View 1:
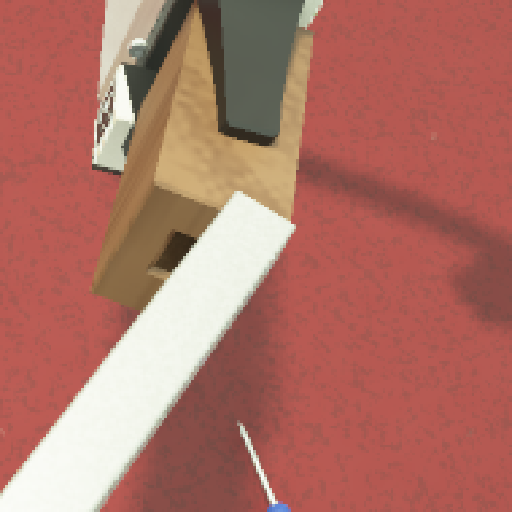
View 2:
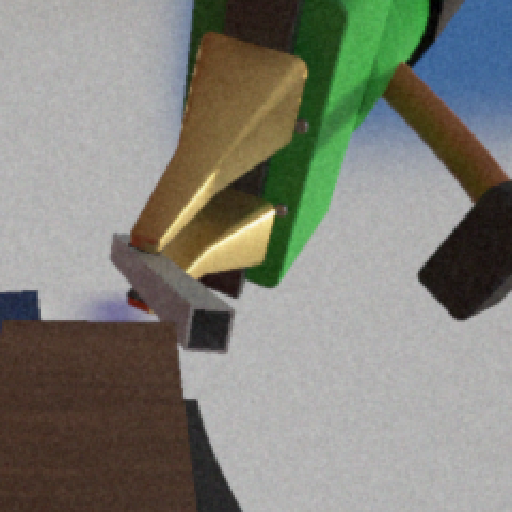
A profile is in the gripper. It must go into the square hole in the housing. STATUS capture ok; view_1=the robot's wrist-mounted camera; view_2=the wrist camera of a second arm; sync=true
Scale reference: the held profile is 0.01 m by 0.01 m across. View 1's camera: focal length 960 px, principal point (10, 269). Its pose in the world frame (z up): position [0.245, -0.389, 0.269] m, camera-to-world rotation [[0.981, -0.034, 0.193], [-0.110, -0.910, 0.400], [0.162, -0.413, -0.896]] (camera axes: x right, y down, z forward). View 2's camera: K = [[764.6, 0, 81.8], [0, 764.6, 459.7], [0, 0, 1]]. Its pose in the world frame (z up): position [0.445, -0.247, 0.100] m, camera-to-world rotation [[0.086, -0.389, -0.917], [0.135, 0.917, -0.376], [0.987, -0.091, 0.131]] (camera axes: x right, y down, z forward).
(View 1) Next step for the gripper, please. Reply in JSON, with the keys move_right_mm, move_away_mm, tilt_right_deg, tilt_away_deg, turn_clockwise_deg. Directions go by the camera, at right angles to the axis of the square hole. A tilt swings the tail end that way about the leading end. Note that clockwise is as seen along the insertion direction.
{"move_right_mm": -8.6, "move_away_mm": 22.6, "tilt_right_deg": 21, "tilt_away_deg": -1, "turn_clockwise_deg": 7}

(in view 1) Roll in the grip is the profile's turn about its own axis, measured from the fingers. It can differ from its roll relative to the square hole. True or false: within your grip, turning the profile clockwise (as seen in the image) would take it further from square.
False

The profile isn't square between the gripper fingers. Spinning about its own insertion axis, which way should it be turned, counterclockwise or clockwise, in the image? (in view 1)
clockwise
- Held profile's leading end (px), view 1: (255, 227)
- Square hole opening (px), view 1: (193, 264)
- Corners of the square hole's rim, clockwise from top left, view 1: (175, 235), (235, 258), (209, 292), (152, 270)
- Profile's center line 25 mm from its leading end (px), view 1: (168, 344)
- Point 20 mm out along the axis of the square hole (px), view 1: (174, 357)
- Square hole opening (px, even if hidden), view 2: (96, 361)
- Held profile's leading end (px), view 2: (209, 329)
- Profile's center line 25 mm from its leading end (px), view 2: (184, 305)
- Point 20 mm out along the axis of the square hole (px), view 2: (97, 308)
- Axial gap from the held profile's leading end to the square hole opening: 1.00 cm
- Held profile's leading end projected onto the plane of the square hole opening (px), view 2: (214, 357)
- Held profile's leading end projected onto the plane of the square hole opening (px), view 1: (262, 180)
